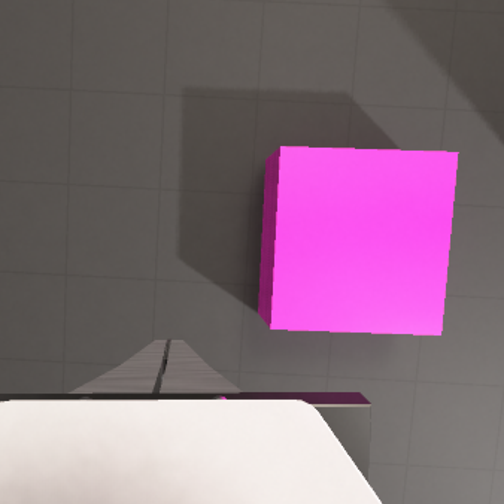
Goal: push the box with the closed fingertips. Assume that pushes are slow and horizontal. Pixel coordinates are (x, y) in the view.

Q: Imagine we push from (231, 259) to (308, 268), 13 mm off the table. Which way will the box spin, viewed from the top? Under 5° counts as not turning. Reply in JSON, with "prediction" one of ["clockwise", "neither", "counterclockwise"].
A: {"prediction": "counterclockwise"}
